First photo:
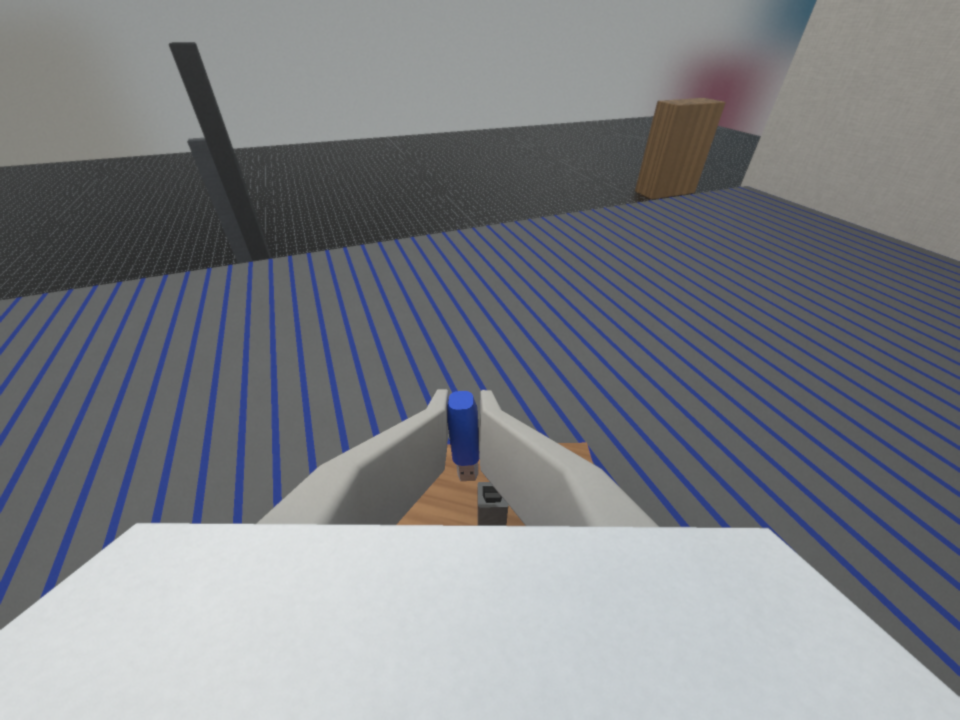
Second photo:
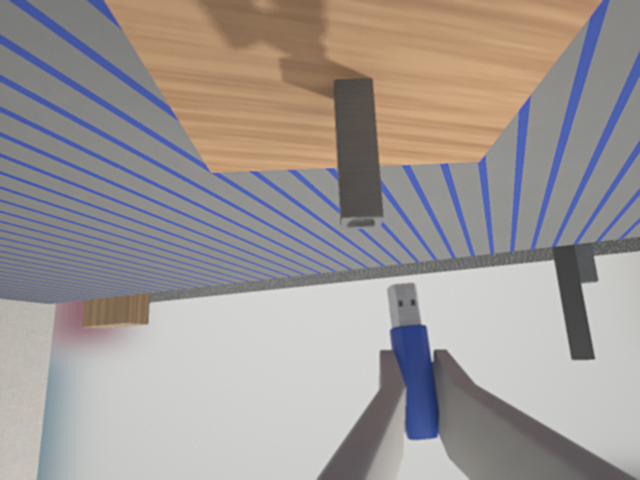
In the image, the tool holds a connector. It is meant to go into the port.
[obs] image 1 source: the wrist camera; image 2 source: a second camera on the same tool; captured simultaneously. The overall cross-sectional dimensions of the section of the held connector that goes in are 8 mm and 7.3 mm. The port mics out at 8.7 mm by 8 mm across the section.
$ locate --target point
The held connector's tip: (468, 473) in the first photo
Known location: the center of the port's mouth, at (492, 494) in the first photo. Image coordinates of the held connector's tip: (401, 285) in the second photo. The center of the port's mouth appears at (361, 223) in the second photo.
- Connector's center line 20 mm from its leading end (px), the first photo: (464, 440)
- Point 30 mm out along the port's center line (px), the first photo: (495, 450)
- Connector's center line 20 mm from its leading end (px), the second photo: (411, 356)
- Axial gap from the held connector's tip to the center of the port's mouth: 20.1 mm
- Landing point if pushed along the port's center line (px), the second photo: (396, 218)
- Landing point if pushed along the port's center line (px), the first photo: (468, 501)
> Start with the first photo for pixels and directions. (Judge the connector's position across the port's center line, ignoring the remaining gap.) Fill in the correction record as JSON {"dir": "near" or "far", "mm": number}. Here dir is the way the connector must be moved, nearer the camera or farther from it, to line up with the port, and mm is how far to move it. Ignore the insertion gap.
{"dir": "far", "mm": 3.5}
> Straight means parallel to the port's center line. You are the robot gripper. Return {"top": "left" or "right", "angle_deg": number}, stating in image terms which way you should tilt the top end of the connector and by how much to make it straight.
{"top": "right", "angle_deg": 2}
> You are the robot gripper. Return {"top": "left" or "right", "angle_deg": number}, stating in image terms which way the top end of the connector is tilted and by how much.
{"top": "left", "angle_deg": 2}
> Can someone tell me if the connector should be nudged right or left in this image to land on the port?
It should be nudged right.
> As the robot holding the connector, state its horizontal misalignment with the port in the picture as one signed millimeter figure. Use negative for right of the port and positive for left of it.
+10.1 mm
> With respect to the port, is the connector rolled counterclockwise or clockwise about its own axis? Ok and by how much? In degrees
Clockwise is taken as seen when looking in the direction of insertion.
1° clockwise
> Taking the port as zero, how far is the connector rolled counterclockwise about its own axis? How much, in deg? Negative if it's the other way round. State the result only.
-1
